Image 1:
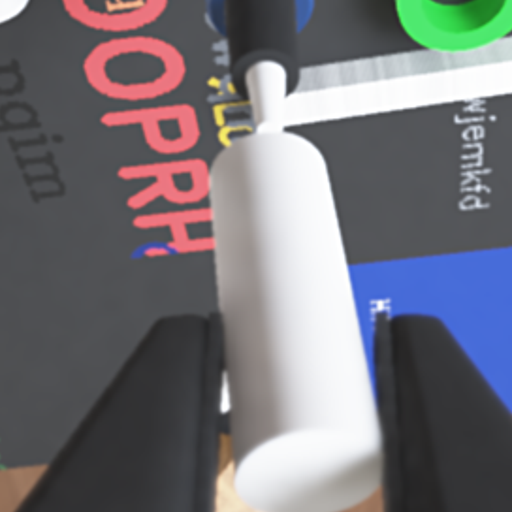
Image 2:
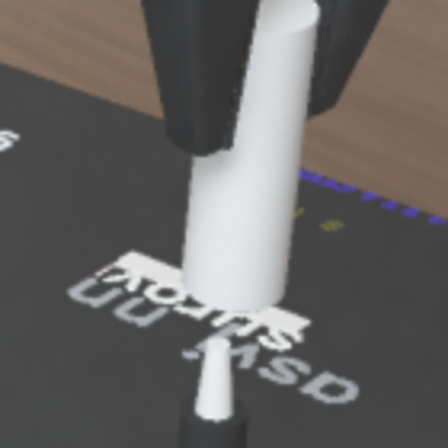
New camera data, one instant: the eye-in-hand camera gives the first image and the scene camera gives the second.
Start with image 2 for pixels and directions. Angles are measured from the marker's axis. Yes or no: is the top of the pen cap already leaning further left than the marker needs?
no
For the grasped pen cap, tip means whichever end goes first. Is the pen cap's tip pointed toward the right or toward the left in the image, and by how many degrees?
Toward the left, 2°
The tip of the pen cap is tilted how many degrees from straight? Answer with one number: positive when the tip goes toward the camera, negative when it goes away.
-5°
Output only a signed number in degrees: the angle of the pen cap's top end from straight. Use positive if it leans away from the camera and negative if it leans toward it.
-5
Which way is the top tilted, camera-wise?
Toward the camera.
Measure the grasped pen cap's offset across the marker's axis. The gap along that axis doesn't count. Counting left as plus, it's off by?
-1.3 mm
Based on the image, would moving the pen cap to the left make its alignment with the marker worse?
No
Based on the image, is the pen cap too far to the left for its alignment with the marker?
No
